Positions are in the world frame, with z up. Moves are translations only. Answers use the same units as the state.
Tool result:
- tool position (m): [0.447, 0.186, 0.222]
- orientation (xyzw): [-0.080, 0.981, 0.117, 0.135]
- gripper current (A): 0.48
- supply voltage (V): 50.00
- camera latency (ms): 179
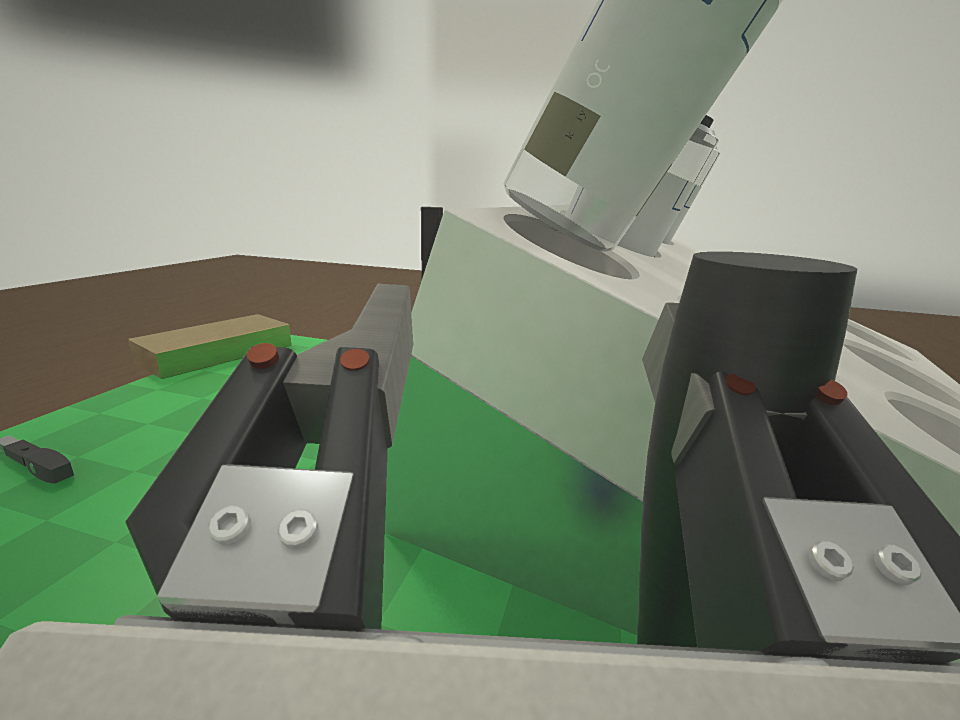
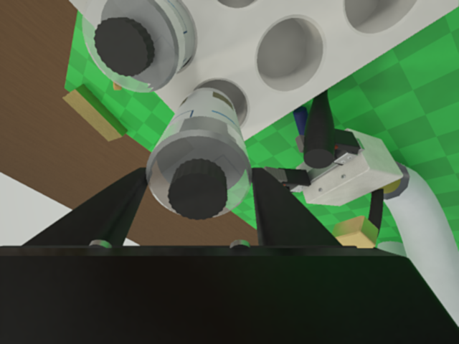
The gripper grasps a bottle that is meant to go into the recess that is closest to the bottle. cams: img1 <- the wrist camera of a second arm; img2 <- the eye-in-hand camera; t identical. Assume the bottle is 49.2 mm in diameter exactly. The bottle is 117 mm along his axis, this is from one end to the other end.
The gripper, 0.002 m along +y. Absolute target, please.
[0.447, 0.188, 0.222]
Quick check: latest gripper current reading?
0.48 A
